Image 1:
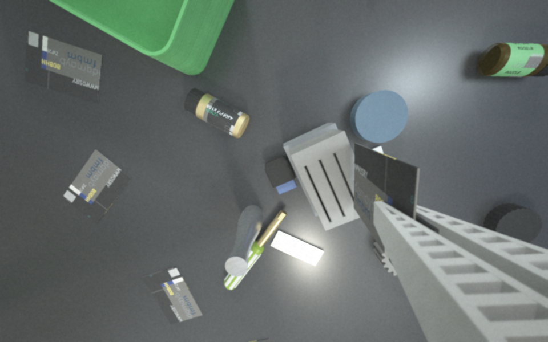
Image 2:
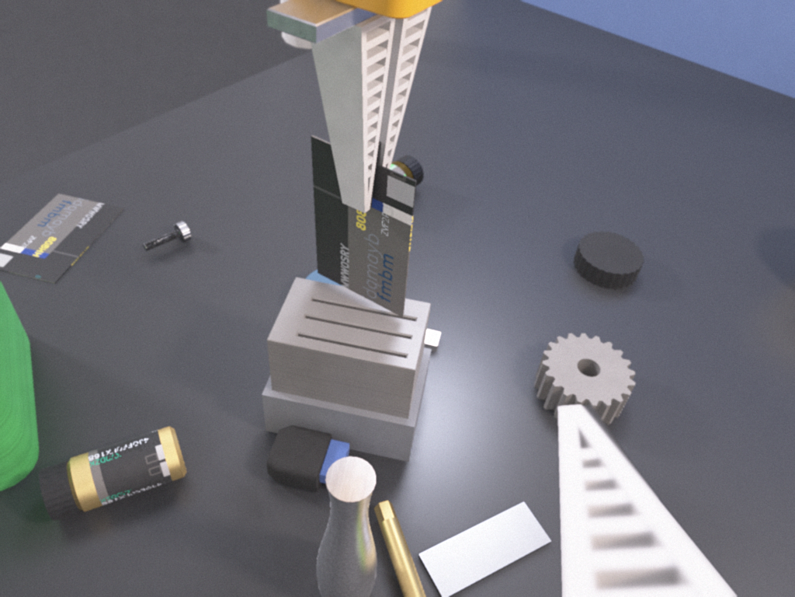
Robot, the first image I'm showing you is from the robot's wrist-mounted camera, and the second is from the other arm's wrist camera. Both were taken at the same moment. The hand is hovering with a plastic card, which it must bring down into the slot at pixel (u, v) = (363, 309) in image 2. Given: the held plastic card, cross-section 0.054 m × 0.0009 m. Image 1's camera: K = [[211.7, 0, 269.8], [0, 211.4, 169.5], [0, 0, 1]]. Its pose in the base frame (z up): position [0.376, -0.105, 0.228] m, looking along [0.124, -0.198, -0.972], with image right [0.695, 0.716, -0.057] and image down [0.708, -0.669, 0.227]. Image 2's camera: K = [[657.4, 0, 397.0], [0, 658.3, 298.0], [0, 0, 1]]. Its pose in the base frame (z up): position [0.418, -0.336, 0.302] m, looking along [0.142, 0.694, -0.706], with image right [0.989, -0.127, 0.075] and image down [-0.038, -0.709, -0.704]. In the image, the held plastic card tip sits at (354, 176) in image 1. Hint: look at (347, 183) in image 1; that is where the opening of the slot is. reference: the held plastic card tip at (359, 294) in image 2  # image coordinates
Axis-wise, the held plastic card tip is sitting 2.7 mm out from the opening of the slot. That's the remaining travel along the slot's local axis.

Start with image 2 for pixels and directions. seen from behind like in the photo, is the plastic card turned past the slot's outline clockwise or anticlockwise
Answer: clockwise
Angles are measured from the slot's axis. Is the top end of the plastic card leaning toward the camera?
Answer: Yes
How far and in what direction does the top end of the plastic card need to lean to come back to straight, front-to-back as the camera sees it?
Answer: 3° away from the camera
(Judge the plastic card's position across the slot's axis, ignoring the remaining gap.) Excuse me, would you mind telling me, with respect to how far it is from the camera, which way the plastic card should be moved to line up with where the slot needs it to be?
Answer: Nearer the camera
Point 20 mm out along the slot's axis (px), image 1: (355, 191)
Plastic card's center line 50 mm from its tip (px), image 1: (378, 199)
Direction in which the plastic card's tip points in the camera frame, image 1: [0.10, -0.24, 0.97]
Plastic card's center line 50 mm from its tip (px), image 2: (360, 221)
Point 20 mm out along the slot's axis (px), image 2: (365, 280)
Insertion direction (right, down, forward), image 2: [-0.07, 0.70, 0.71]
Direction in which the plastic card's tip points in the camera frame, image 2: [-0.06, 0.67, 0.74]
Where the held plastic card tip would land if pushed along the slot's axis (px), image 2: (359, 298)
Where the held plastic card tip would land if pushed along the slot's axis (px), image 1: (353, 175)
